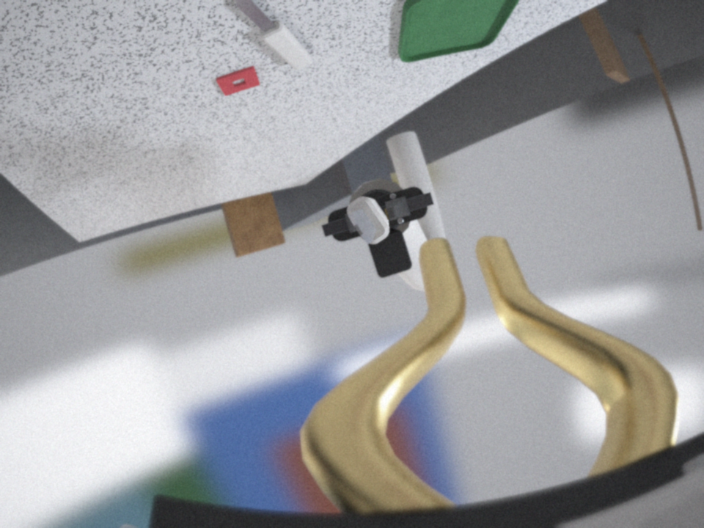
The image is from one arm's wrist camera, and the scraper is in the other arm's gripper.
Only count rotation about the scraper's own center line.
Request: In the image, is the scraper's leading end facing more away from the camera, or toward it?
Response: toward
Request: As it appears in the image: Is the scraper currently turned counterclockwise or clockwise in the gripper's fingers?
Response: counterclockwise
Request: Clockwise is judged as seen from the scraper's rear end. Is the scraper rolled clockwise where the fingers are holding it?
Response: yes
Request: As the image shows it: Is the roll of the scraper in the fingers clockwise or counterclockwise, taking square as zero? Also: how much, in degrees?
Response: counterclockwise, 18°
